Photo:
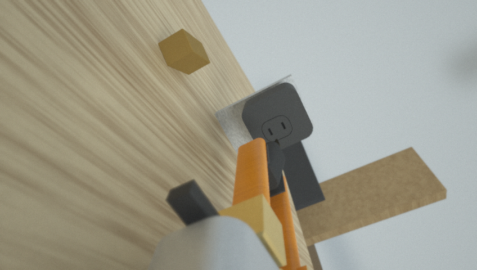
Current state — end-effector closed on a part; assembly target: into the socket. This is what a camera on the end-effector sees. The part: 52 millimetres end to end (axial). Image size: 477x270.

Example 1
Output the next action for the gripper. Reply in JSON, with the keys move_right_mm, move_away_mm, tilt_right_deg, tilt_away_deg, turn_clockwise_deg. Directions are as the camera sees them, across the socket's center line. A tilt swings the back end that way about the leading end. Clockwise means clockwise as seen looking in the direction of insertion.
{"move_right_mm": 6.1, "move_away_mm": -2.1, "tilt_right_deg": 11, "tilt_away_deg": -2, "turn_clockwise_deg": 0}
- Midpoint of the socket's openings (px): [276, 128]
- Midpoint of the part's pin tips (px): [270, 144]
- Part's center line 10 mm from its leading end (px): [268, 150]
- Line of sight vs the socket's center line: 19°
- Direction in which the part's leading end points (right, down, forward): [0.26, -0.39, 0.88]
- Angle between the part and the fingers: 13°
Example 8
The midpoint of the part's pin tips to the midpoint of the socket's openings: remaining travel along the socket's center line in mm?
Unclear from this far: about 8 to 34 mm. A closer look would settle it.
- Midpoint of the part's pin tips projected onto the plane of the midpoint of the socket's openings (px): [270, 131]
